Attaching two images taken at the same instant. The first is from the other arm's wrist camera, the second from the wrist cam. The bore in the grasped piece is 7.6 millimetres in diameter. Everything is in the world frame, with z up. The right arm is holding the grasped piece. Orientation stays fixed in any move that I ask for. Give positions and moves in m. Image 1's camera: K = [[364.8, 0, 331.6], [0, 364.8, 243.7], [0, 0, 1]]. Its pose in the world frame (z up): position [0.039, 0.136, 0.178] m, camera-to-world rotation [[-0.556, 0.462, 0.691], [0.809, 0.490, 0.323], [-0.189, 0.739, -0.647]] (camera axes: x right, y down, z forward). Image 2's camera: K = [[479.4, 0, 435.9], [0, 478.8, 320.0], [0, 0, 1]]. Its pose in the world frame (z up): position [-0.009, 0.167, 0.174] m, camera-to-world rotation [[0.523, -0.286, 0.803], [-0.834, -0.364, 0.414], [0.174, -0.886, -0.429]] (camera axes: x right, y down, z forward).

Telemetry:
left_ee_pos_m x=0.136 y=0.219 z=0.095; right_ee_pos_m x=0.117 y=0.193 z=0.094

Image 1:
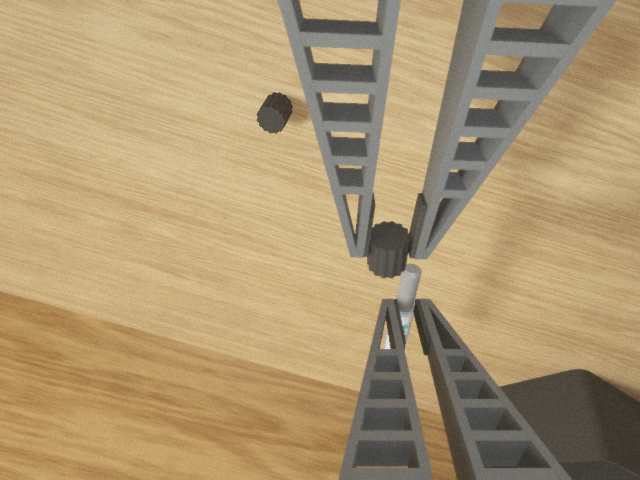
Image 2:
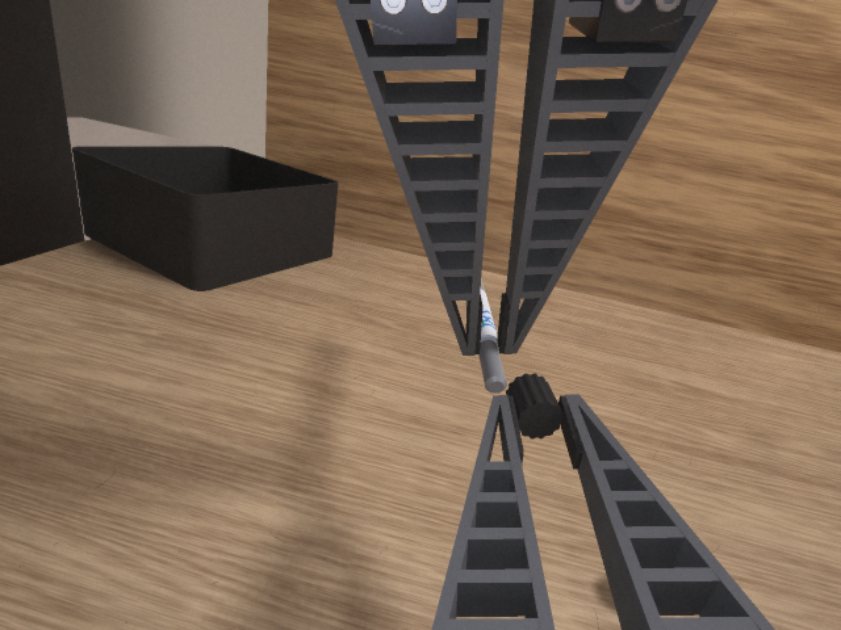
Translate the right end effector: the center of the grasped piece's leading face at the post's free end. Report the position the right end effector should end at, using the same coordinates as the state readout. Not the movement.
x=0.113 y=0.202 z=0.093
